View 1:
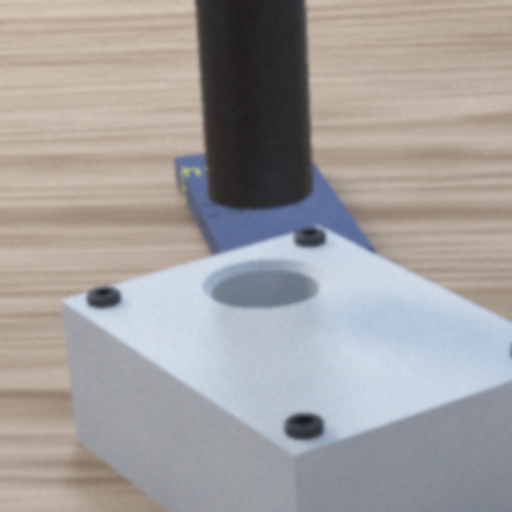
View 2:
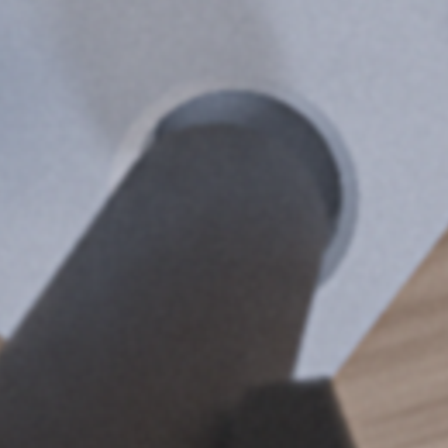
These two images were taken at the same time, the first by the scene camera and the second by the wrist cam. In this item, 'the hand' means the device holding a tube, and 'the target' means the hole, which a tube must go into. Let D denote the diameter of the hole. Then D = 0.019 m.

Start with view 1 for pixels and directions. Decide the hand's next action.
It's lined up and straight, so push it straight in.

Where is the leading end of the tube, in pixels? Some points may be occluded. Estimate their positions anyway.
(260, 191)

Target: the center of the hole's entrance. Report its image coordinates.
(265, 283)

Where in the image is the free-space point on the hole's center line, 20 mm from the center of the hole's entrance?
(259, 172)

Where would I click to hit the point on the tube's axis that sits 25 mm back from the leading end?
(252, 45)

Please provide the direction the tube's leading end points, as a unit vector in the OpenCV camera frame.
[0.06, 0.87, 0.50]

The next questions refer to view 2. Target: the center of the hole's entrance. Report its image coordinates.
(234, 198)

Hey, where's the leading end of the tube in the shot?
(218, 230)

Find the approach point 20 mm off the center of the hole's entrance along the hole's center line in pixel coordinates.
(216, 237)

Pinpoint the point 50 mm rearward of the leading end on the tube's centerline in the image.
(158, 361)

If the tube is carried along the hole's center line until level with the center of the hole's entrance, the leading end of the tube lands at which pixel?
(233, 198)

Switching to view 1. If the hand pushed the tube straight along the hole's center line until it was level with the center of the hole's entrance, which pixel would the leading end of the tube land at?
(265, 283)

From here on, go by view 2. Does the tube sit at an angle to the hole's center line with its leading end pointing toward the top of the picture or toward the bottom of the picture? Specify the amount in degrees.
0°
